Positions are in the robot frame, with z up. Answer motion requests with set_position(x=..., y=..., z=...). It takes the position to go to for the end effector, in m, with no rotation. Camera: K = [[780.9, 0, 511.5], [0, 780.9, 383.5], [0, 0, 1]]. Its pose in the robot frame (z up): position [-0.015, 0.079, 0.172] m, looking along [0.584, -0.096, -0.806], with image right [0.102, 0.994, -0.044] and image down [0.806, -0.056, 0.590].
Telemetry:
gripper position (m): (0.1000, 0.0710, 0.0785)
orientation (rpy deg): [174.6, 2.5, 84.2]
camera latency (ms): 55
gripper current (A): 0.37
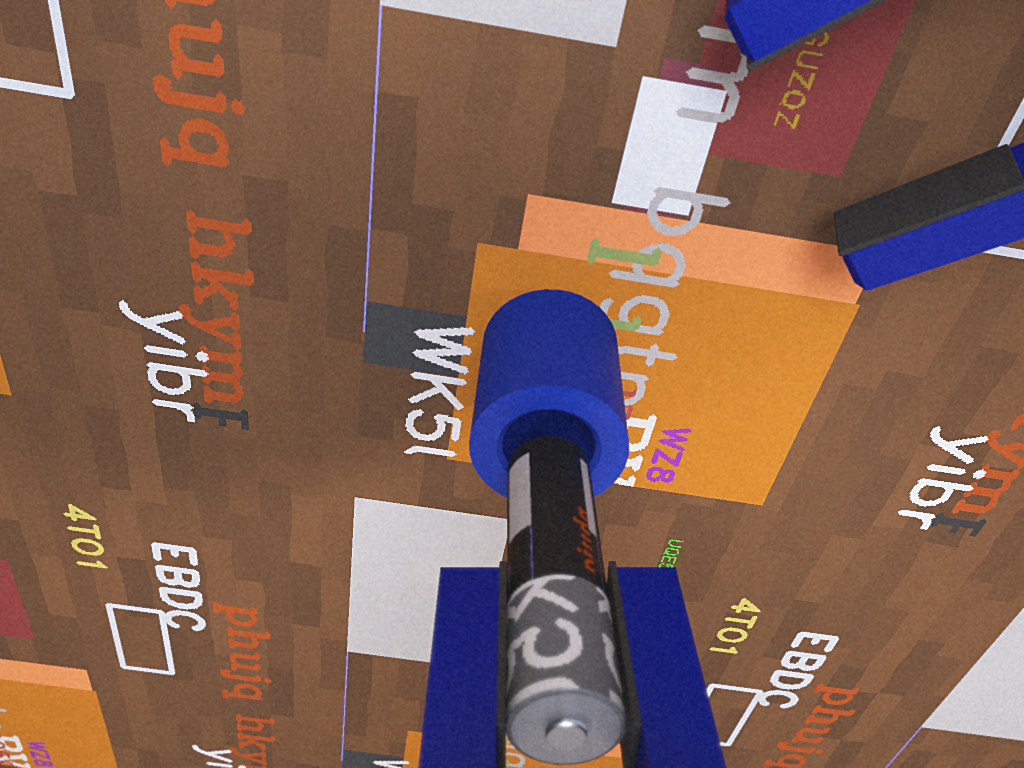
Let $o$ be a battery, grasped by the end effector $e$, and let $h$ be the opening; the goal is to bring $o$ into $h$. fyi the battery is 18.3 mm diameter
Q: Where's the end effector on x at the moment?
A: 0.1000
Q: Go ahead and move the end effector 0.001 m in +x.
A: set_position(x=0.1010, y=0.0710, z=0.0785)
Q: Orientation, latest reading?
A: [174.6, 2.5, 84.2]
